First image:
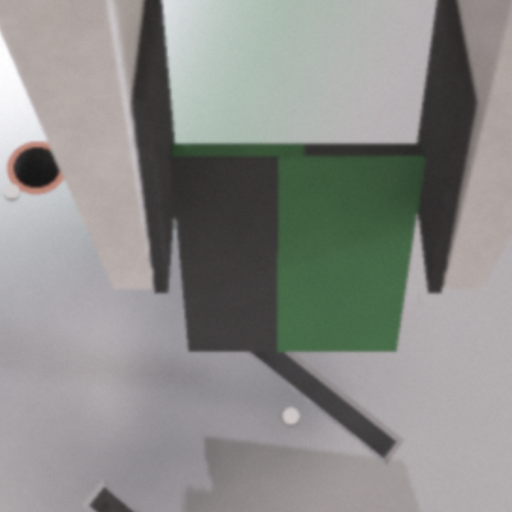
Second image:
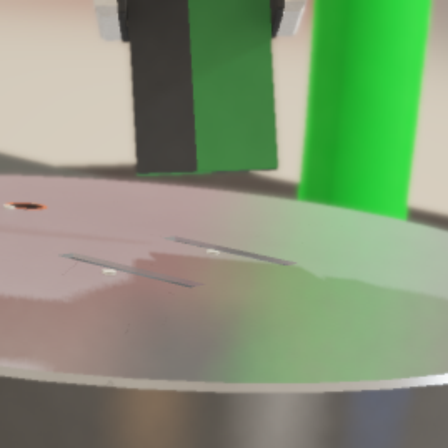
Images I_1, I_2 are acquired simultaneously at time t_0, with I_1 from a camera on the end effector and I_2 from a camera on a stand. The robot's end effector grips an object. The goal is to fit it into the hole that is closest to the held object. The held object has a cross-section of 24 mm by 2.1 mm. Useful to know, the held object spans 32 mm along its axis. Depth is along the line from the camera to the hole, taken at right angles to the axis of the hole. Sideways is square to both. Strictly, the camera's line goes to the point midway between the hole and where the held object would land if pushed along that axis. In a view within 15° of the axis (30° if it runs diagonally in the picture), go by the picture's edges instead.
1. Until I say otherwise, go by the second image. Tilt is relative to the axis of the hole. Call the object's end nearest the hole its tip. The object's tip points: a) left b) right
b
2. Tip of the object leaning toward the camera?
Yes
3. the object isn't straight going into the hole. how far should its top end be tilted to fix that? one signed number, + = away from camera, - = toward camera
-19°
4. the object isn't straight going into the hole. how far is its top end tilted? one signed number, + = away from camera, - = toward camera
+19°
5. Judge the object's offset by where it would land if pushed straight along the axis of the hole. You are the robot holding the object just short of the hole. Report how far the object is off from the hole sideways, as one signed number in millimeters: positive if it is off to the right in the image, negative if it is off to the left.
-4.6 mm
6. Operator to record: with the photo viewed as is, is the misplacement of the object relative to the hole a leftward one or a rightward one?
Leftward
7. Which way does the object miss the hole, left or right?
left
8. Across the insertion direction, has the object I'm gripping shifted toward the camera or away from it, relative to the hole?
It has shifted away from the camera.
